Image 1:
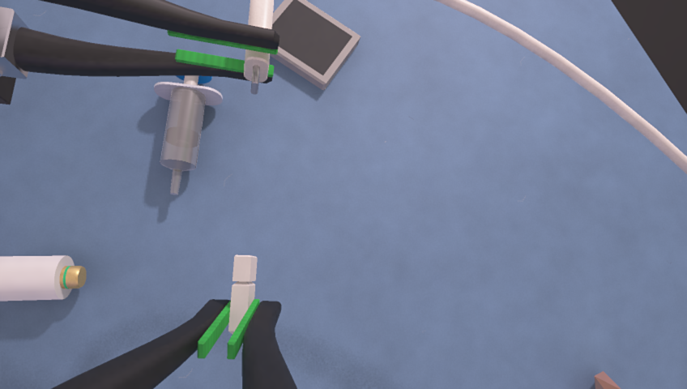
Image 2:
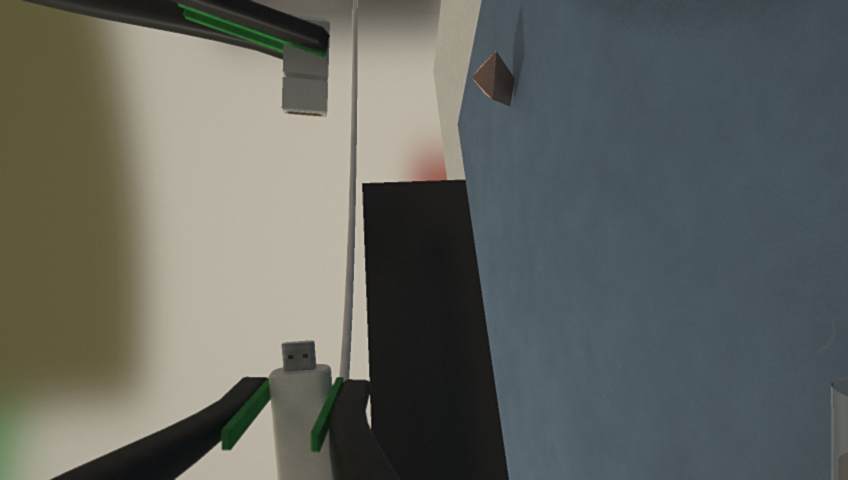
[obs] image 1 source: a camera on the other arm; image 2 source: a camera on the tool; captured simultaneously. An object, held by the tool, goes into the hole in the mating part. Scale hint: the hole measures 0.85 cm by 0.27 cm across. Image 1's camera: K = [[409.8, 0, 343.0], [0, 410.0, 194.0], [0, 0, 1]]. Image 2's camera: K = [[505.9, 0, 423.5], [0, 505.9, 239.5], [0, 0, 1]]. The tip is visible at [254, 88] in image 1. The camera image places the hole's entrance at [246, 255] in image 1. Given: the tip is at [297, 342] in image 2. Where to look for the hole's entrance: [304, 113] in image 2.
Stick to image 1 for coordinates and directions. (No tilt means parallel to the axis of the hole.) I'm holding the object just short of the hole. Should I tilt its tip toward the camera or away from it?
Away from the camera.

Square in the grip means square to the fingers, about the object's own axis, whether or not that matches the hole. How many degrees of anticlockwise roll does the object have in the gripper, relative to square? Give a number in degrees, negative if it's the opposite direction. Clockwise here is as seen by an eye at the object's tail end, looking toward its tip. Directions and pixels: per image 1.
0

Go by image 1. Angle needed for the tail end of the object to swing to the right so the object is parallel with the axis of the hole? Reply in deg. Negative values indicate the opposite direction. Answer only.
0

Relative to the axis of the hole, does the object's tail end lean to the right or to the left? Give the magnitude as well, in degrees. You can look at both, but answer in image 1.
0°

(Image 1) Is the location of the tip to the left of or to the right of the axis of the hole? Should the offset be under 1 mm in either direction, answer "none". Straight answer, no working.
Left

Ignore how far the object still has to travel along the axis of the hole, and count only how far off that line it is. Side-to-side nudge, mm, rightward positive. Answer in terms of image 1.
1 mm

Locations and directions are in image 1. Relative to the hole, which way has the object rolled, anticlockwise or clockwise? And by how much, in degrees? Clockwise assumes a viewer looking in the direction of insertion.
12° anticlockwise
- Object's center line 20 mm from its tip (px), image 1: [258, 40]
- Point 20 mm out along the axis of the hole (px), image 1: [250, 195]
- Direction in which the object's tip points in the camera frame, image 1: [-0.01, 0.96, -0.28]
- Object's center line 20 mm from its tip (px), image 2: [304, 420]
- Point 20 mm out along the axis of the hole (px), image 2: [302, 192]
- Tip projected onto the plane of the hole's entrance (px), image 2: [304, 112]
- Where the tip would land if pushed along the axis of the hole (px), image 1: [241, 255]

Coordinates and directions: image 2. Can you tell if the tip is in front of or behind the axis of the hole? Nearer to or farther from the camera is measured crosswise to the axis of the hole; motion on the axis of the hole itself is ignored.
In front

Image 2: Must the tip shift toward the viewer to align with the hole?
No
